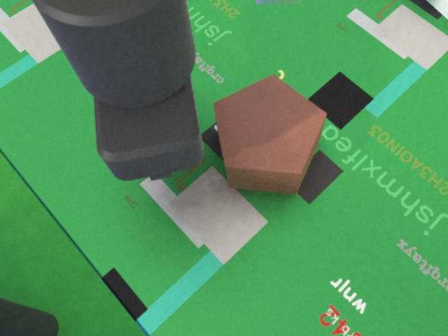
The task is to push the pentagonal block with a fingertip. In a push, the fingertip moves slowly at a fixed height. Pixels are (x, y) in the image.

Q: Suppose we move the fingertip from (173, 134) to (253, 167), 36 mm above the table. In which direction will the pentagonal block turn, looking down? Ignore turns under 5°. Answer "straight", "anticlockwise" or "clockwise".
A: anticlockwise

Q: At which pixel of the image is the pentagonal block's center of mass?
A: (267, 137)

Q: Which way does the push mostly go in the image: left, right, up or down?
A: right
